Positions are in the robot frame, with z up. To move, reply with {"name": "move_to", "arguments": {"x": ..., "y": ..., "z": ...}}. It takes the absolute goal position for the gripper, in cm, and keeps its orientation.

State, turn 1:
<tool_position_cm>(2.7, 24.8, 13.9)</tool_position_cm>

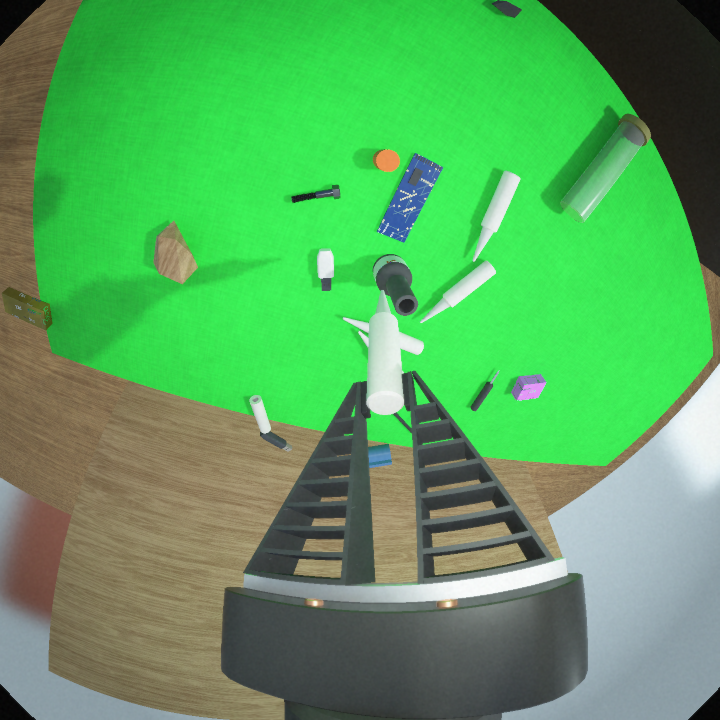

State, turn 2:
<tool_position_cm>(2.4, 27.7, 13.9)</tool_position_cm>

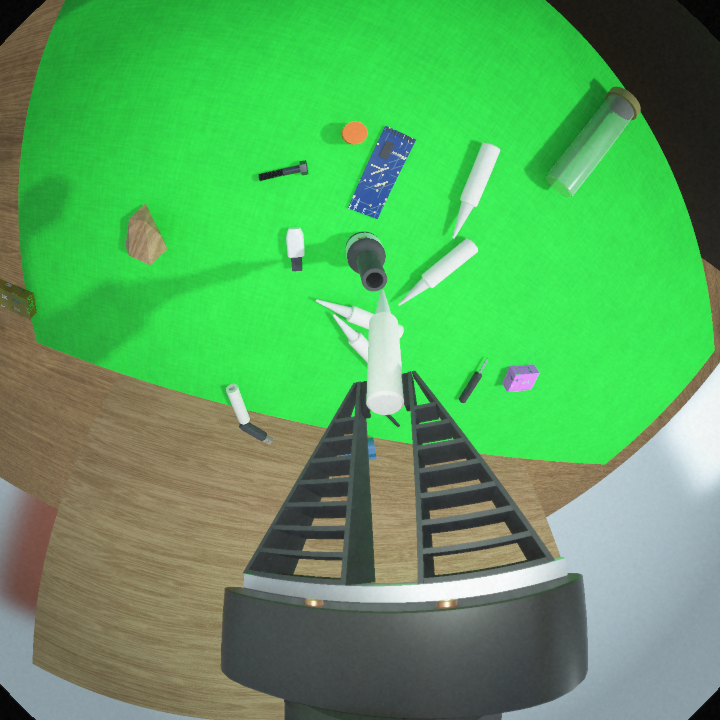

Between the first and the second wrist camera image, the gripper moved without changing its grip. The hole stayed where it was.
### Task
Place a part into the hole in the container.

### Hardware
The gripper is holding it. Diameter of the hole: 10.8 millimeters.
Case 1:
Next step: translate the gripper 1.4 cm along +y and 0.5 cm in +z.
{"name": "move_to", "arguments": {"x": 2.4, "y": 29.1, "z": 14.4}}
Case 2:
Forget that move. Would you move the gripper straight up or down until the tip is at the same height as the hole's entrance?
{"name": "move_to", "arguments": {"x": 2.4, "y": 27.7, "z": 12.7}}
